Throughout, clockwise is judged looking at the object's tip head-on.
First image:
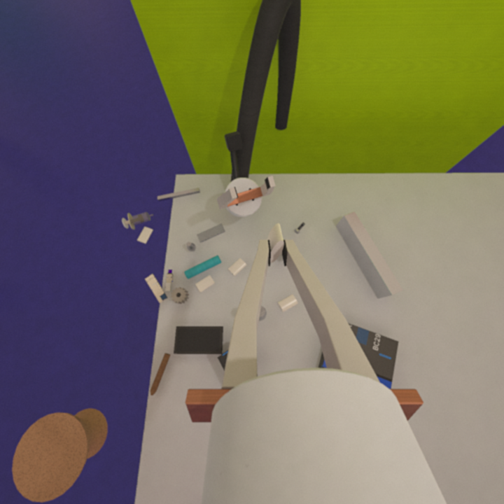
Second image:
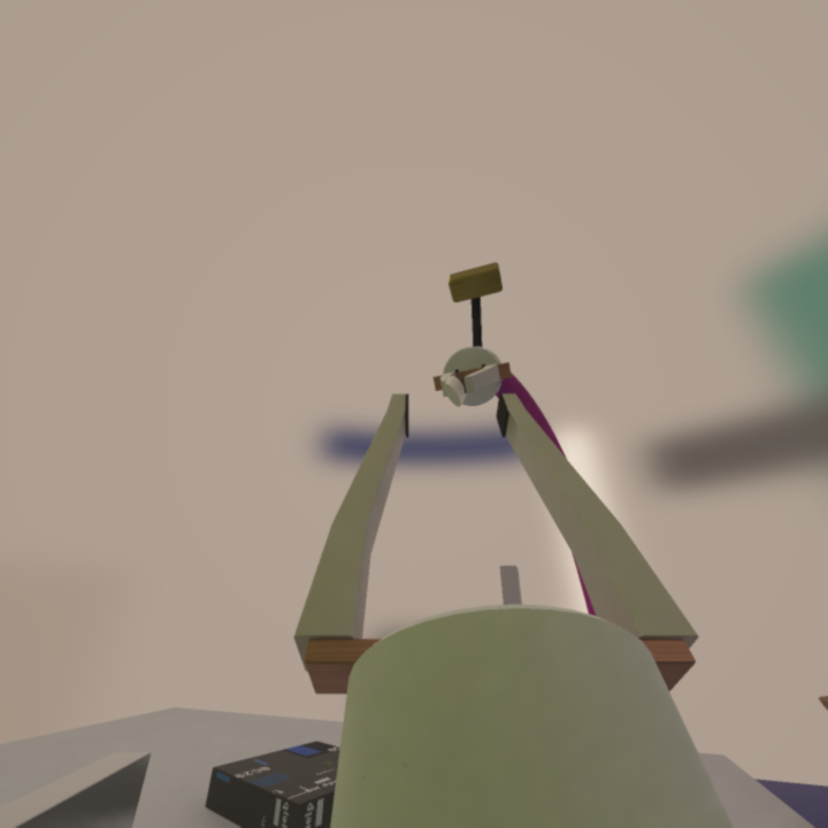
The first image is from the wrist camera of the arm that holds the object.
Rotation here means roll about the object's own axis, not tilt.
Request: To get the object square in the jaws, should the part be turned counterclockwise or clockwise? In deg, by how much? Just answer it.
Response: clockwise, 22°
